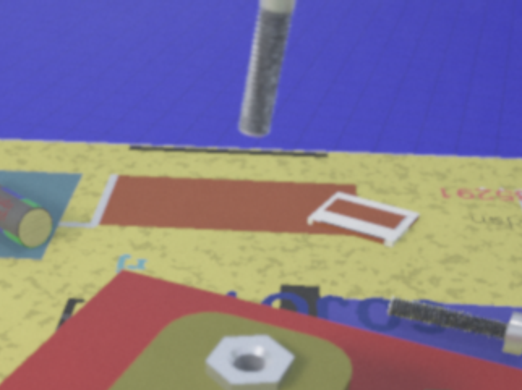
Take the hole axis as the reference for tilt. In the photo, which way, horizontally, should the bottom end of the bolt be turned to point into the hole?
Right

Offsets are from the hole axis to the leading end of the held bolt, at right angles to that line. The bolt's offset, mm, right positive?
-0.7 mm
